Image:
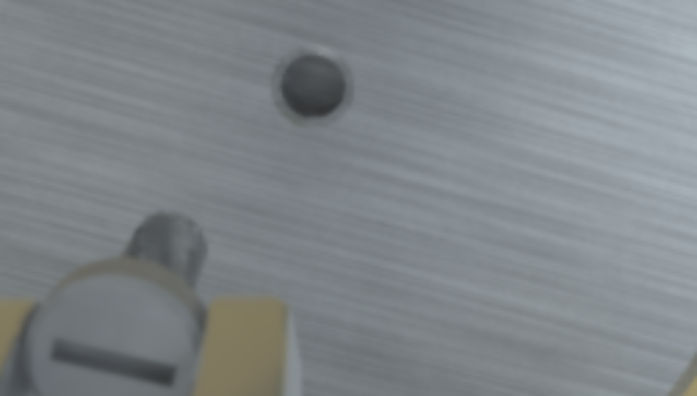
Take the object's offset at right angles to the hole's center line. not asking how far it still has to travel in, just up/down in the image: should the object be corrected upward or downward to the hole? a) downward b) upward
b
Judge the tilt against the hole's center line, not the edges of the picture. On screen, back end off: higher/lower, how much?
Lower, 7.0°
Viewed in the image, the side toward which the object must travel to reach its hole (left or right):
Right
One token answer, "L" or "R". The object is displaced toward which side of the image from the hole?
L
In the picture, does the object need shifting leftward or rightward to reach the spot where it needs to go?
It needs shifting rightward.
